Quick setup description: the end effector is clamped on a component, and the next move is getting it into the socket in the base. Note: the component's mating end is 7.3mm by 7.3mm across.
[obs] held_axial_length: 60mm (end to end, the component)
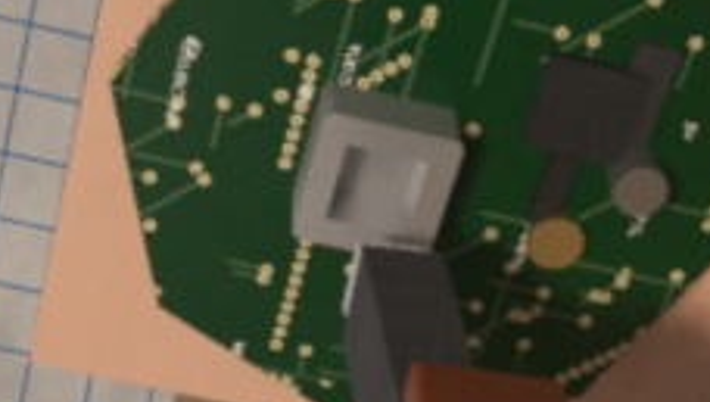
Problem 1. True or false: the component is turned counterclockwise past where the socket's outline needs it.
True
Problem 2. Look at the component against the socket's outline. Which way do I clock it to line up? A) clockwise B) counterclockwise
A
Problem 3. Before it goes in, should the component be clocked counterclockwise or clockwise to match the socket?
clockwise
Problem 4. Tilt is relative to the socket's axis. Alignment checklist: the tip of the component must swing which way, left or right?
right
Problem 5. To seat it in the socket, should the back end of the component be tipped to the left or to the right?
left
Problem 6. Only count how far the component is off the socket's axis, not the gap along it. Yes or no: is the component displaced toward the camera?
No
